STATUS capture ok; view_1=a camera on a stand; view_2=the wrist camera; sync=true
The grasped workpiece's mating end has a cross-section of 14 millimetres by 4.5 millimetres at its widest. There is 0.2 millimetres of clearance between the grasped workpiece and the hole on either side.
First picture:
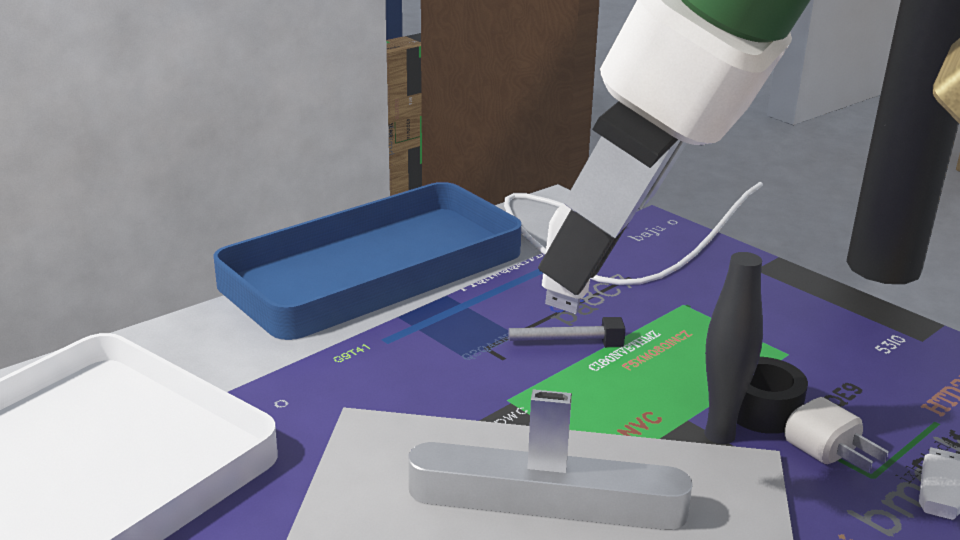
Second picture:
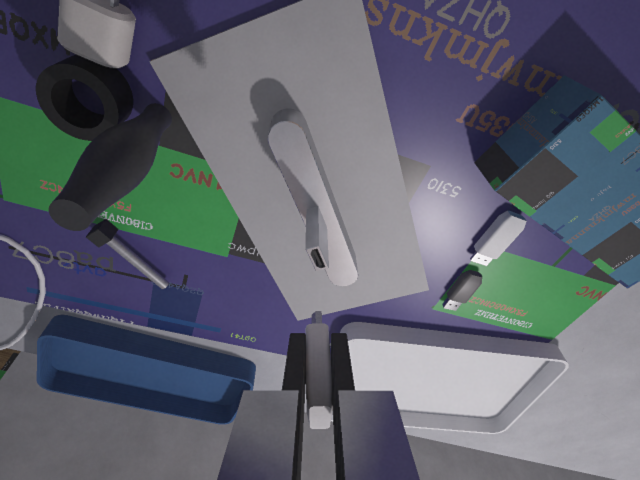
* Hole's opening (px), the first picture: [551, 395]
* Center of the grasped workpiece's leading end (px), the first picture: [562, 306]
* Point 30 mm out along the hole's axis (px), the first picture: [554, 337]
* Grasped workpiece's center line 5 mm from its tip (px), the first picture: [563, 296]
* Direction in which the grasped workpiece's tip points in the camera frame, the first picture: [-0.07, 0.85, 0.52]
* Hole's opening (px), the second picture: [317, 259]
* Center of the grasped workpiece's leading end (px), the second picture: [316, 322]
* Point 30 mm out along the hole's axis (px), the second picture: [317, 300]
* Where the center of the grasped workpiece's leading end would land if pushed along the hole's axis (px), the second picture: [316, 255]
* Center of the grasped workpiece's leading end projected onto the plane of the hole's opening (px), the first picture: [557, 396]

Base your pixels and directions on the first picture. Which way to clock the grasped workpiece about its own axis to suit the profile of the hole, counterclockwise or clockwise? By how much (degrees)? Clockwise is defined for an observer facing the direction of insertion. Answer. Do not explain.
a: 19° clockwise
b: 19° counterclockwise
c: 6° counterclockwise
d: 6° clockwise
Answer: b

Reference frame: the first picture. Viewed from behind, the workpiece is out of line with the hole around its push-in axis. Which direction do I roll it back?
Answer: Counterclockwise

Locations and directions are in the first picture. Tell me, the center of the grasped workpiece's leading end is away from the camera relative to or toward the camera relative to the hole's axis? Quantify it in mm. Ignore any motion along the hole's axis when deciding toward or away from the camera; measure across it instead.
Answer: Toward, 0.2 mm

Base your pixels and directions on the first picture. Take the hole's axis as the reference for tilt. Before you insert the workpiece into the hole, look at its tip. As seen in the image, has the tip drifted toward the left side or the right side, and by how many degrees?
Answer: The left side, 3 degrees

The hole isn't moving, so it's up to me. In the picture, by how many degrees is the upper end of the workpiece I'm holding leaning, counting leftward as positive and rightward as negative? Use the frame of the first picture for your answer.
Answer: -3°
